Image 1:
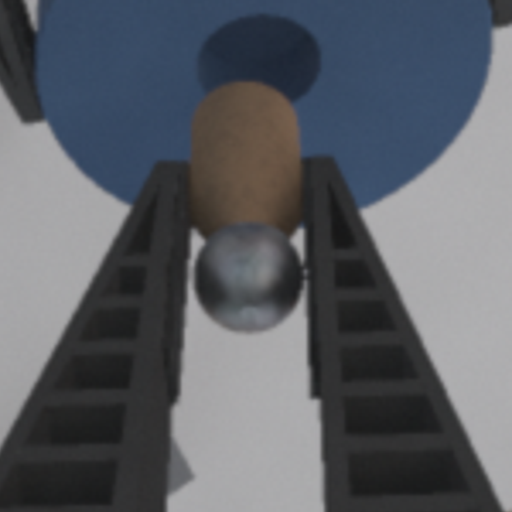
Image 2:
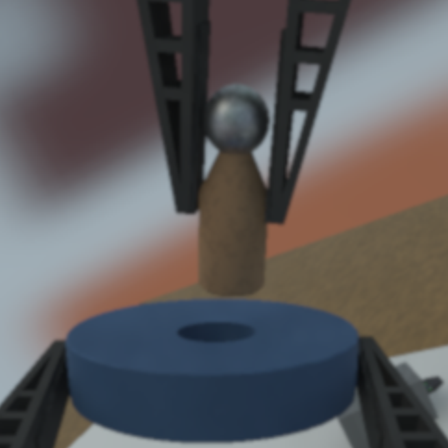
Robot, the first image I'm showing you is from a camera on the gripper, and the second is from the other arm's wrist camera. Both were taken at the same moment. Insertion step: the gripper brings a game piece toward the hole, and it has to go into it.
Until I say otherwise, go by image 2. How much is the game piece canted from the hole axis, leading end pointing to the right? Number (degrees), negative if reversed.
-2
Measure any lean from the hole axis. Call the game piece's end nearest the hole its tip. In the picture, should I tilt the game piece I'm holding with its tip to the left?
No
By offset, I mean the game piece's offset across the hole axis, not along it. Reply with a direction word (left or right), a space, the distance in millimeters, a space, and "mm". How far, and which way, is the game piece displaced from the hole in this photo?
right 3.8 mm
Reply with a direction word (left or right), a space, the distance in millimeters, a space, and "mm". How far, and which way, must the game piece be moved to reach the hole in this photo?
left 3.8 mm
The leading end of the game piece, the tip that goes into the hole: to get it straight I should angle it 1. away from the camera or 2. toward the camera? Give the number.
2
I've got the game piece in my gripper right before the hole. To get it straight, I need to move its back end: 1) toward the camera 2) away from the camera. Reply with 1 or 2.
2
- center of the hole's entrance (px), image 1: (259, 65)
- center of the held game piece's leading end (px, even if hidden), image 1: (244, 127)
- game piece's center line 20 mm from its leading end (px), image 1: (246, 198)
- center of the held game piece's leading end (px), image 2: (231, 283)
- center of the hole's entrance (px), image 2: (216, 331)
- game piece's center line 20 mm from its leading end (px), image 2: (233, 204)
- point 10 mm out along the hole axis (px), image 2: (216, 292)
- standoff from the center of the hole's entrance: 11.9 mm
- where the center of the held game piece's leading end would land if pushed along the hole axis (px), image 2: (231, 329)
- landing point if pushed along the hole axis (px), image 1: (238, 78)
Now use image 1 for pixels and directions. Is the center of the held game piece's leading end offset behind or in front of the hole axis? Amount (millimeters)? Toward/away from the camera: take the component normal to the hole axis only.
behind, 2.0 mm
